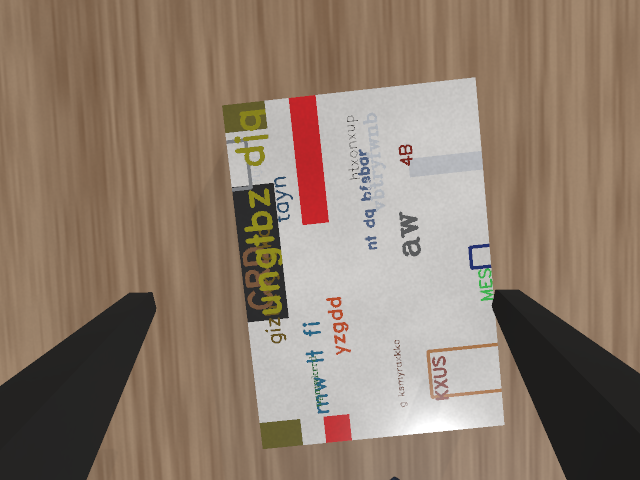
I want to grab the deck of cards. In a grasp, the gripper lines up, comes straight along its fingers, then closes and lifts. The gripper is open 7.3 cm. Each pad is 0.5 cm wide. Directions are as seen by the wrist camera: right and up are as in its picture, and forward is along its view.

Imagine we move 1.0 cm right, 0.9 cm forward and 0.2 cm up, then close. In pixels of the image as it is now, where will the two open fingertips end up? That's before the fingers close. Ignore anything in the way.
(211, 287) and (520, 284)

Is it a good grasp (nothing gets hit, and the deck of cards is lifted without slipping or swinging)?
No
